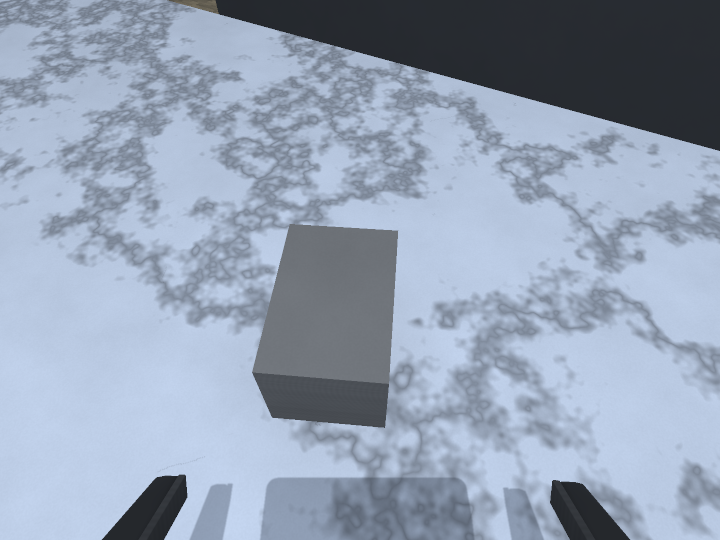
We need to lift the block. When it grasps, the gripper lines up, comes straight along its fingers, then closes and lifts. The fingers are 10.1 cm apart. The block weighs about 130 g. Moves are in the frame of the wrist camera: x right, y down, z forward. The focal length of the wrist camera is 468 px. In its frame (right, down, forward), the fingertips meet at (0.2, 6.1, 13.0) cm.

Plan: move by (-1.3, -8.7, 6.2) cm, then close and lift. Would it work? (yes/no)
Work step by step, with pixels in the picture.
Open fingertips: (210, 205) and (455, 206)
Their height above the table: 5.7 cm
Way in: clear.
Between the pads: nothing. They close 1.4 cm to the side of it.
Answer: no
